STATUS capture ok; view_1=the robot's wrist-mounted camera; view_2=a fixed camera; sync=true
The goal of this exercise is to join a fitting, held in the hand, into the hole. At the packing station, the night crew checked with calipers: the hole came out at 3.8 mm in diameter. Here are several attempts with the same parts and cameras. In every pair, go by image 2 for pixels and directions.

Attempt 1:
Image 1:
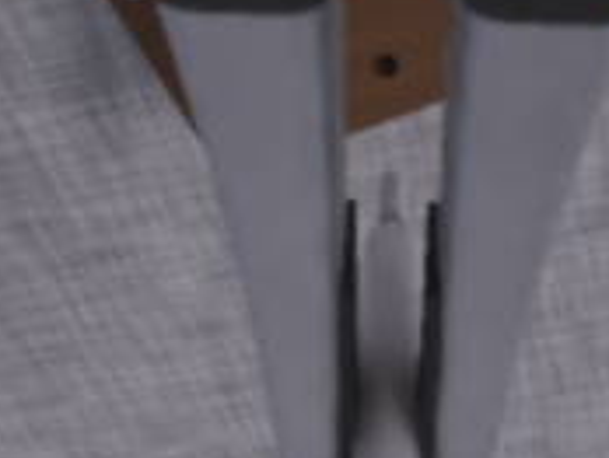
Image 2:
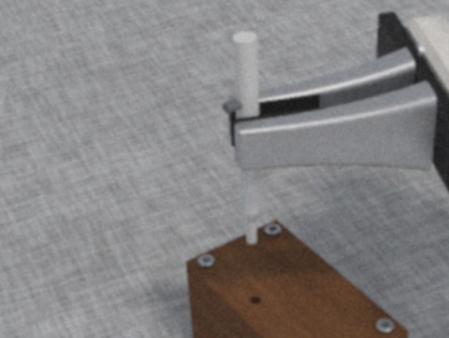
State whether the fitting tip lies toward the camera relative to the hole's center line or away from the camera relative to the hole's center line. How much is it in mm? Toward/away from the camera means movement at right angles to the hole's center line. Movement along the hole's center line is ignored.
toward, 1.5 mm

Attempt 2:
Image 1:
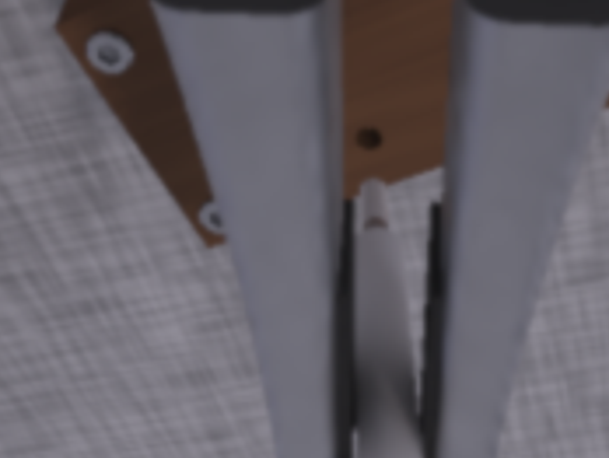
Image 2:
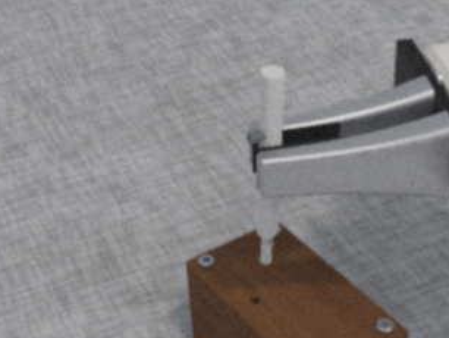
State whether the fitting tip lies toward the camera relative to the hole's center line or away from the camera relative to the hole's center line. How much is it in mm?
toward, 0.4 mm

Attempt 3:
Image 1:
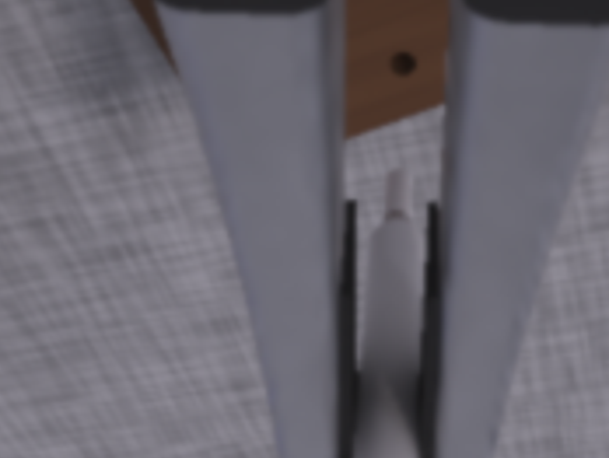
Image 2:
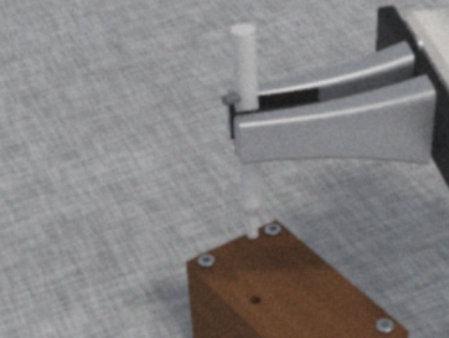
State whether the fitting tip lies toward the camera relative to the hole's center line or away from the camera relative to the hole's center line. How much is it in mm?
away, 0.1 mm
